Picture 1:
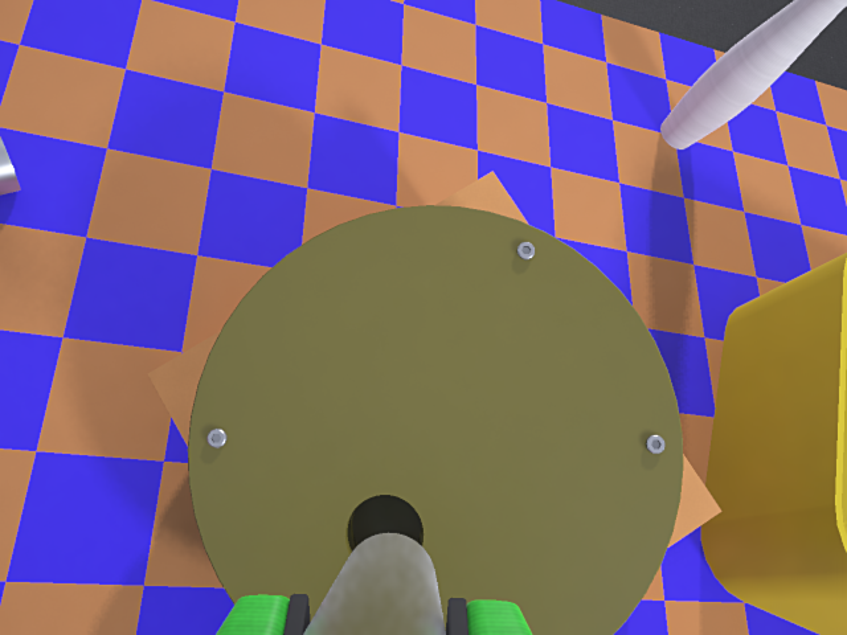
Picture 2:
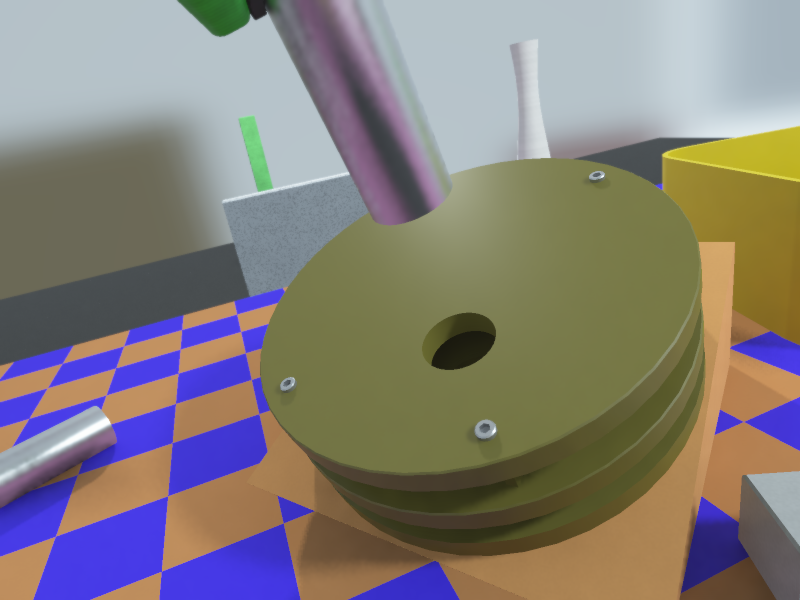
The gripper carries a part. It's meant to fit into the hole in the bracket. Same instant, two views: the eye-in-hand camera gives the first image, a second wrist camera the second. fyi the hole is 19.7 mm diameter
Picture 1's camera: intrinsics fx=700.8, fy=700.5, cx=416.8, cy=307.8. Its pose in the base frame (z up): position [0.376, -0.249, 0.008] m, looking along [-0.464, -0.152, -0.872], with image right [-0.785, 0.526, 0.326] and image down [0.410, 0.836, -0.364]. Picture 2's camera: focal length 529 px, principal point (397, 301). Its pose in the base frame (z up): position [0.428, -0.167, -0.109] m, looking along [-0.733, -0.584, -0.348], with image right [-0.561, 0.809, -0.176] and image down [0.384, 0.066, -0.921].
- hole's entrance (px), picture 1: (384, 535)
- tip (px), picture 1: (389, 581)
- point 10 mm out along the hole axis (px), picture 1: (383, 540)
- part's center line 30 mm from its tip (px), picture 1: (382, 620)
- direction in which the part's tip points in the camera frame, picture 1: [-0.01, 0.19, 0.98]
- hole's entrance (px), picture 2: (458, 340)
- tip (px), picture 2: (410, 198)
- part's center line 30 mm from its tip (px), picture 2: (345, 51)
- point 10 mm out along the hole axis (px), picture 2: (445, 312)
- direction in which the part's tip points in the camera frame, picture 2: [0.38, 0.71, 0.59]
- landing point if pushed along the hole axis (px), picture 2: (471, 340)
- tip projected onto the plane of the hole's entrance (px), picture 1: (393, 548)
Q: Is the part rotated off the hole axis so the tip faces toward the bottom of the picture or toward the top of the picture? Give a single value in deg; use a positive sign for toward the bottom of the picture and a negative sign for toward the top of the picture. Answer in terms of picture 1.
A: 0
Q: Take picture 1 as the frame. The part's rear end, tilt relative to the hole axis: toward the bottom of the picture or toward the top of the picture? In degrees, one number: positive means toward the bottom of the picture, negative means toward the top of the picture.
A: 0
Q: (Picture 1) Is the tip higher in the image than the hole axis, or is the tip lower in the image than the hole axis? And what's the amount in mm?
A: lower, 3.1 mm
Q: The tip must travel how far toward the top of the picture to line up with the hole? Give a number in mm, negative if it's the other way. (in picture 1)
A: 3.1
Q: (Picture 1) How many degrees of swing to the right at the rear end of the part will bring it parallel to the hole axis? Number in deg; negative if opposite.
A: 1
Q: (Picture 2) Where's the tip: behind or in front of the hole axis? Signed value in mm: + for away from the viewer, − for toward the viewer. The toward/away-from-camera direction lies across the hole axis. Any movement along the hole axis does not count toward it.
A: -2.3
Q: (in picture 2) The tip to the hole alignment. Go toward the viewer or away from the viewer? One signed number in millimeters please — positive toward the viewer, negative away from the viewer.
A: -2.3
